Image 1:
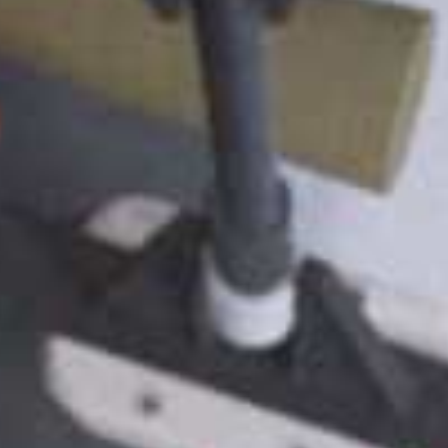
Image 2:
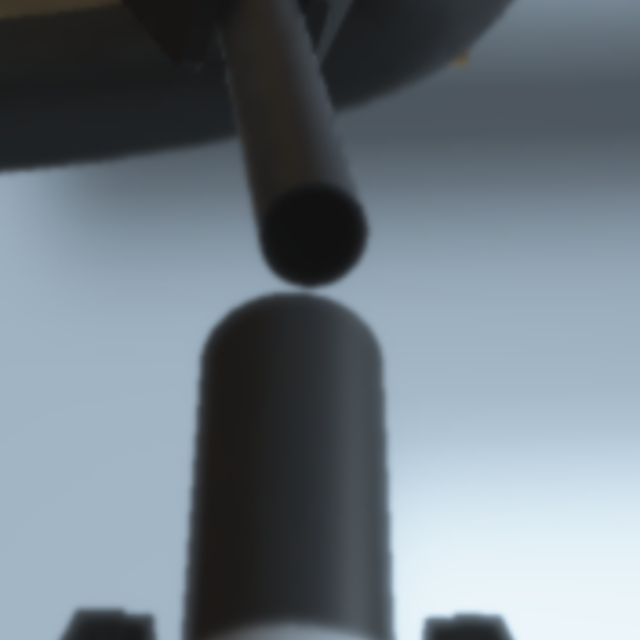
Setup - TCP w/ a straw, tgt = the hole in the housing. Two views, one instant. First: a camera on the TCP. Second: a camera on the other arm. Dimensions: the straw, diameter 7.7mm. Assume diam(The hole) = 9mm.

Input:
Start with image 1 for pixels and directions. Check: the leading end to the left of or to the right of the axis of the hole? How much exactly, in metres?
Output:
right, 0.0001 m
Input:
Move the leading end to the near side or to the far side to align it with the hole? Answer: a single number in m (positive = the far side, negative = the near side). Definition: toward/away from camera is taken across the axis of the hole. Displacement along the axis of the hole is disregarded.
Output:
0.0036
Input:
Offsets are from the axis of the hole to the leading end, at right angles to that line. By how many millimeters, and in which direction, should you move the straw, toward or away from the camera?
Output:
3.6 mm away from the camera
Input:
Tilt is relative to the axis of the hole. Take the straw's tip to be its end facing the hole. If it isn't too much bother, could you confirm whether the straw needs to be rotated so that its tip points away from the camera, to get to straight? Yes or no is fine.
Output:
Yes
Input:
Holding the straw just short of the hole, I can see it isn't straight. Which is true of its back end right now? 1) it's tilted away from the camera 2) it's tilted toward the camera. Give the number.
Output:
1
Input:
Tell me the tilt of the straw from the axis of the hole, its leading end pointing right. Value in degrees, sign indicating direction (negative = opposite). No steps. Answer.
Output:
2.1
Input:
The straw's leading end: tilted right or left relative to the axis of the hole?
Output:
right
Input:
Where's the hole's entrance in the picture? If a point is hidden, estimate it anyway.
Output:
(249, 203)
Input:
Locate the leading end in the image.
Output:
(250, 208)
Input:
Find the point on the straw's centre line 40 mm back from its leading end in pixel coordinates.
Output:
(229, 27)
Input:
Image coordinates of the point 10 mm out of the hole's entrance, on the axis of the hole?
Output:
(248, 181)
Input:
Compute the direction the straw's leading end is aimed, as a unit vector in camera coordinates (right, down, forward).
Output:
[-0.02, 0.21, 0.98]
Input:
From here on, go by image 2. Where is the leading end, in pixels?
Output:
(313, 236)
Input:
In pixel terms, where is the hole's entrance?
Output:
(291, 366)
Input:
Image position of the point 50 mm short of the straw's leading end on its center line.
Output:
(255, 6)
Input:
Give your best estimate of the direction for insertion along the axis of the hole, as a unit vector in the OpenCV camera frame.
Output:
[-0.02, 0.77, -0.63]
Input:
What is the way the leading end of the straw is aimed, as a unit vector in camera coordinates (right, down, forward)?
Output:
[0.08, 0.66, -0.75]
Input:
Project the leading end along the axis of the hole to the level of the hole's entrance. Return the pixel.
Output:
(313, 324)
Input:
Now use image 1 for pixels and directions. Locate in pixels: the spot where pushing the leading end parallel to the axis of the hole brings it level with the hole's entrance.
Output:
(251, 229)
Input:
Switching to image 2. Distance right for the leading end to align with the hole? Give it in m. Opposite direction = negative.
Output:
-0.0015
